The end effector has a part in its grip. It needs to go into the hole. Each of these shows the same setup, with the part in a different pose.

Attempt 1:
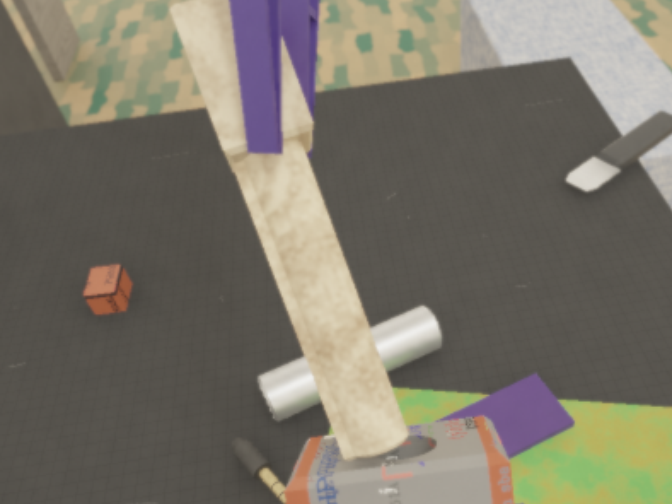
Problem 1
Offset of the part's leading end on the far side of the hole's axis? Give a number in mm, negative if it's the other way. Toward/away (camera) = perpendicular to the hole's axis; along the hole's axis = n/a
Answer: -2.6
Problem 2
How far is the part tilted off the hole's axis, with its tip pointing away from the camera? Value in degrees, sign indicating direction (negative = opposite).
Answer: -6
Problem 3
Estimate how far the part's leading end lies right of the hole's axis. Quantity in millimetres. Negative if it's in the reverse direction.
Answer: -4.7
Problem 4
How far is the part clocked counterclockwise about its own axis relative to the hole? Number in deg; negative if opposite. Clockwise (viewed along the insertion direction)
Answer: 11

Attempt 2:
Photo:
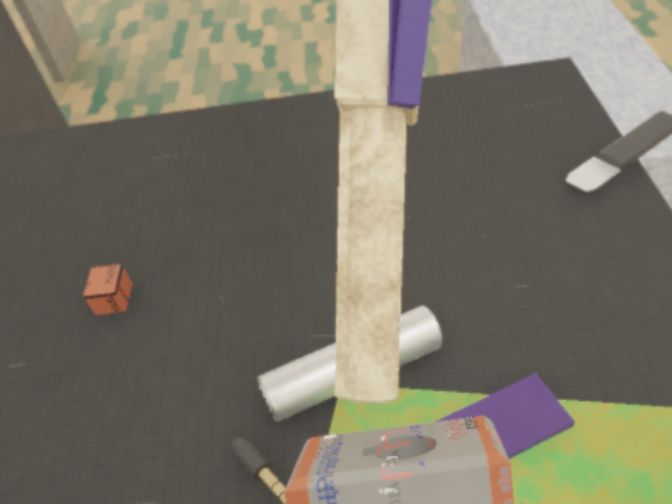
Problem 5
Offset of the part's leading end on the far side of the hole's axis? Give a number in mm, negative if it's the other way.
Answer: 12.5
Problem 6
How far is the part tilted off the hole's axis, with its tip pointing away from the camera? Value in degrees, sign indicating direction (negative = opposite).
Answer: -5
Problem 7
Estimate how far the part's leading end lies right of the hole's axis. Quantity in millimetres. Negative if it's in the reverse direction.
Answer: -5.8
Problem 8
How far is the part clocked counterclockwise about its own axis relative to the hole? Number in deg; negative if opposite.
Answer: 1

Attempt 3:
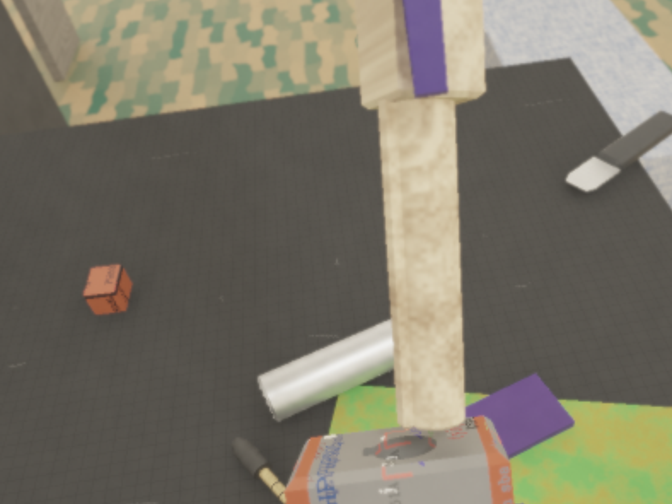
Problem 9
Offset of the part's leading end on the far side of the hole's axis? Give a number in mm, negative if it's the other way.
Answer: -0.5
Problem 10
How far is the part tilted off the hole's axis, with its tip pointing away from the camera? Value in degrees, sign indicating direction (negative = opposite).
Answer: 2
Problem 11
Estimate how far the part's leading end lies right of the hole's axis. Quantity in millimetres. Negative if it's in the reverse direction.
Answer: 7.4
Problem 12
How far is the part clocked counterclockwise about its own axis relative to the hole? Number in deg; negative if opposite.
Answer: 24

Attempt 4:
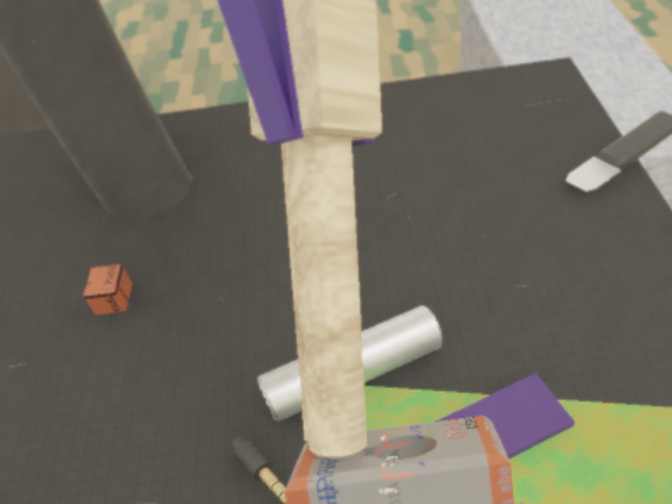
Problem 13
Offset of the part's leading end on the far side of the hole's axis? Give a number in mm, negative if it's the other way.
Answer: 2.3
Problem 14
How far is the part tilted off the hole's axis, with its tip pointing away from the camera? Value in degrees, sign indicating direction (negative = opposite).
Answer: 3
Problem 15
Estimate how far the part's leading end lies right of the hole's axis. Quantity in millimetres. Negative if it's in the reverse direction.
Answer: -13.9
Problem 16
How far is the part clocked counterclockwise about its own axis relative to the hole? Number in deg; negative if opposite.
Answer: -34
